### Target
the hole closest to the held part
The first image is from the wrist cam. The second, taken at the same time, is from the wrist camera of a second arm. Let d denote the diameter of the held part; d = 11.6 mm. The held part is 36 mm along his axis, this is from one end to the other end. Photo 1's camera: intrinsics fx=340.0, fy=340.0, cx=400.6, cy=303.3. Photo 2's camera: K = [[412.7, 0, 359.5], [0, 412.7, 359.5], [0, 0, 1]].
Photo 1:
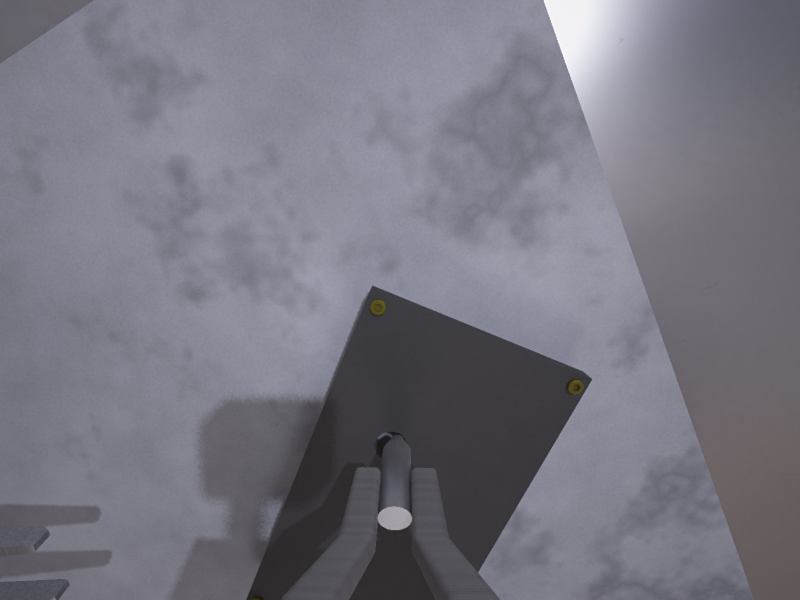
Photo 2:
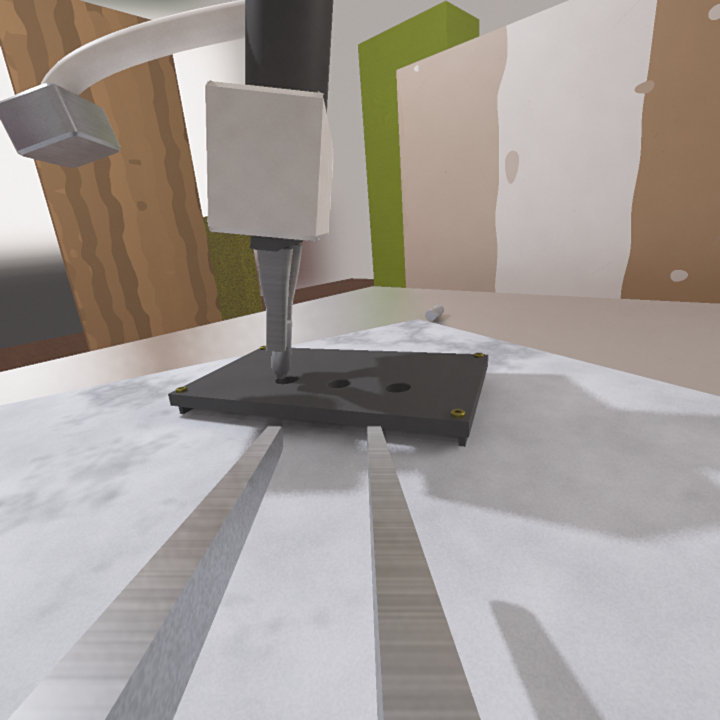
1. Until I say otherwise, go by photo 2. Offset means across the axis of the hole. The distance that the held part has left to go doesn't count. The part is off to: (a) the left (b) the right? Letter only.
a

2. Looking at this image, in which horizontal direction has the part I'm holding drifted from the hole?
To the left.

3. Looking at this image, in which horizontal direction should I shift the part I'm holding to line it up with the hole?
To the right.

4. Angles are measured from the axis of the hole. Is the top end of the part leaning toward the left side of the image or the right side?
Right side

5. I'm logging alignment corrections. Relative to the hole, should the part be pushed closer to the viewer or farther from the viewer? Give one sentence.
It should be pushed closer to the viewer.

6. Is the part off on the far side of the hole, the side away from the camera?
Yes
